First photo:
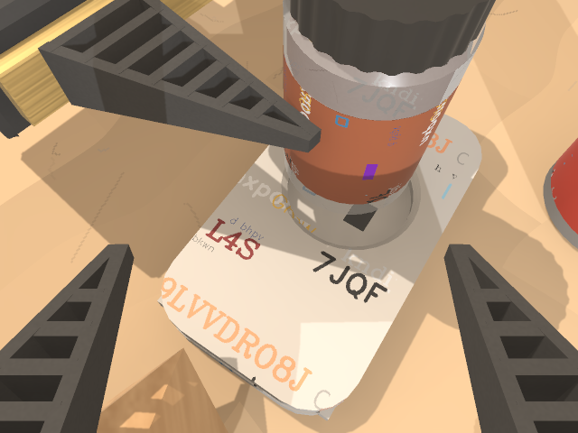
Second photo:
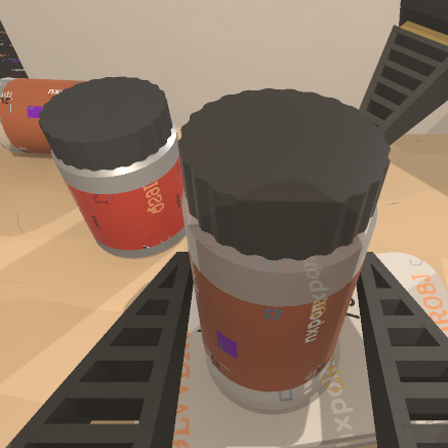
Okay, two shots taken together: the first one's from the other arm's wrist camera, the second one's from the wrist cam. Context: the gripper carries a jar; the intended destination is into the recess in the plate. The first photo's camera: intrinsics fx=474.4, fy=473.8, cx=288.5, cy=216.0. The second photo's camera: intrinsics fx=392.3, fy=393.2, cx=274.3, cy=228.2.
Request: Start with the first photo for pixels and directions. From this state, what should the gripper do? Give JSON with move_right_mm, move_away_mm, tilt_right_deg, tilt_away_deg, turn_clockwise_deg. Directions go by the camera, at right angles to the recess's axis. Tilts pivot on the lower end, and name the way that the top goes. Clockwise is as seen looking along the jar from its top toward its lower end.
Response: {"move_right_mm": 2.8, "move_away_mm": -2.9, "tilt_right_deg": -1, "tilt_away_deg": 4, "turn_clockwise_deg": 0}
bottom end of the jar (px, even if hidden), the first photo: (347, 158)
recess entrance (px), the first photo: (350, 185)
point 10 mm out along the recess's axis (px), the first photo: (354, 169)
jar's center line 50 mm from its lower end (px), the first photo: (375, 41)
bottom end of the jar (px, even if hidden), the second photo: (268, 339)
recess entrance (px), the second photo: (272, 343)
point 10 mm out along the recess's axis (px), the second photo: (272, 329)
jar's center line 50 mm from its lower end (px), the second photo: (277, 228)
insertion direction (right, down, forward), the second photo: [0.00, 0.67, 0.74]
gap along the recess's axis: 10.7 mm
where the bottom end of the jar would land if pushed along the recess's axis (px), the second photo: (268, 354)
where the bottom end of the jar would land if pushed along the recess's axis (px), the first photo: (344, 176)
